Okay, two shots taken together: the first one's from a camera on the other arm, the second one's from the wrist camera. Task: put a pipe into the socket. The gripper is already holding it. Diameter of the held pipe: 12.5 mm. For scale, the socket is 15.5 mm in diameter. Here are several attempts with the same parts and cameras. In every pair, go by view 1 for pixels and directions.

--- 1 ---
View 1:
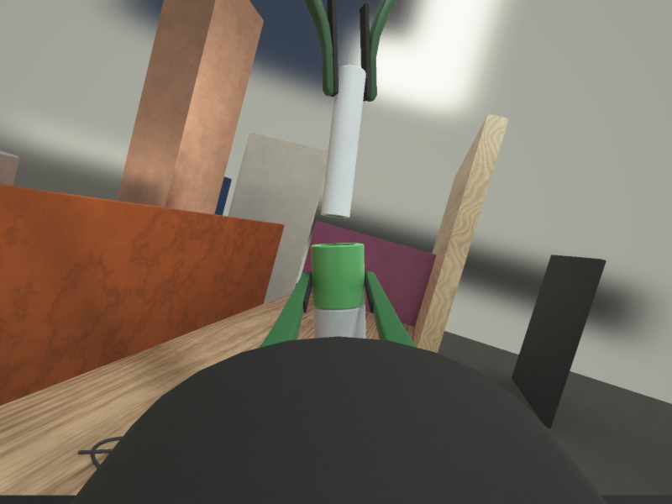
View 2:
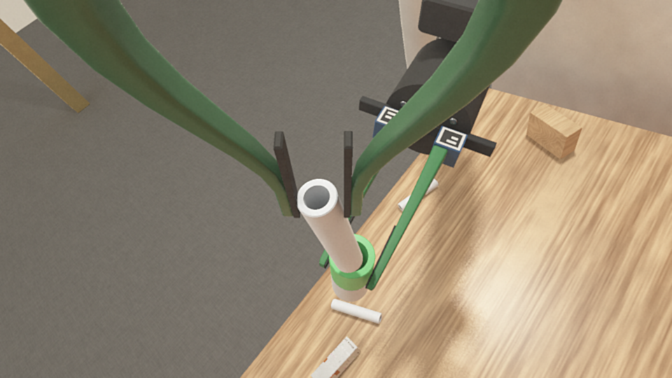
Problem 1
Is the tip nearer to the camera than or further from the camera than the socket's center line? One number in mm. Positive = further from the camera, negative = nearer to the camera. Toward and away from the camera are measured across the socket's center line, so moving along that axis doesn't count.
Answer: 5.6
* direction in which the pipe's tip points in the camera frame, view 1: [-0.11, 0.99, -0.02]
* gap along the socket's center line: 12.1 mm

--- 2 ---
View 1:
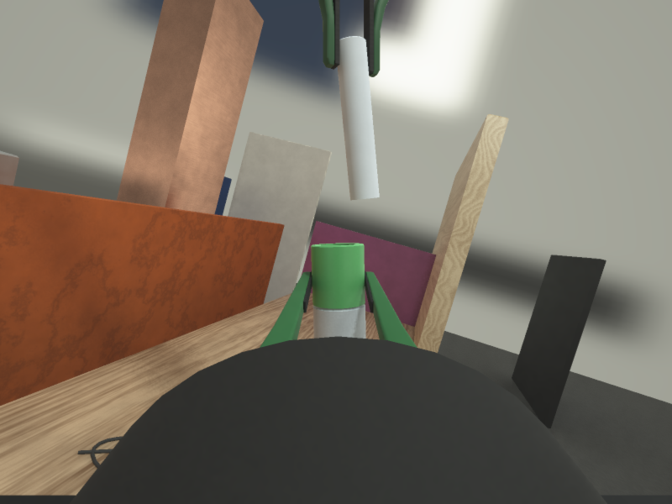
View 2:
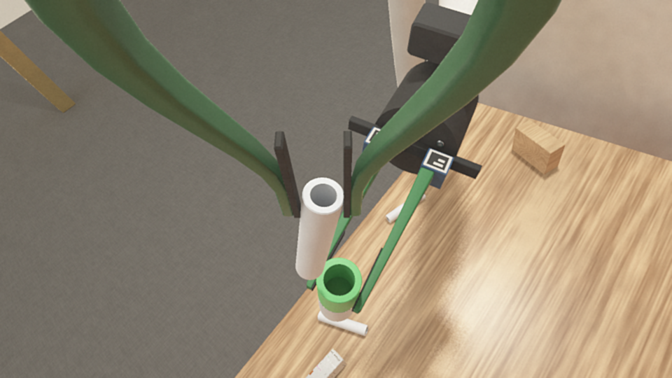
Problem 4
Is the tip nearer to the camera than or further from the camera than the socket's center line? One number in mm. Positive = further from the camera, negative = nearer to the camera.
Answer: 5.5
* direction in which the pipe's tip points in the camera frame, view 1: [0.10, 0.98, 0.15]
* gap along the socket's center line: 19.2 mm
